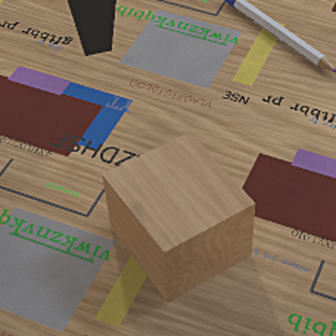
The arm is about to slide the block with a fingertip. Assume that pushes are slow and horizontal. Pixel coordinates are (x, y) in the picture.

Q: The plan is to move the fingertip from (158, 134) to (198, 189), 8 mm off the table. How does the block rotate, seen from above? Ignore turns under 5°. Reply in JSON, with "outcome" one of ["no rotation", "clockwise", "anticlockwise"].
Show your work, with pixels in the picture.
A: In the picture, it goes mostly down.
The center of mass is at (179, 216). Projected to the push's height, it's at (179, 232).
The push's line passes right of the center of mass.
Pushing down, right of the center of mass, turns it clockwise.
Answer: {"outcome": "clockwise"}
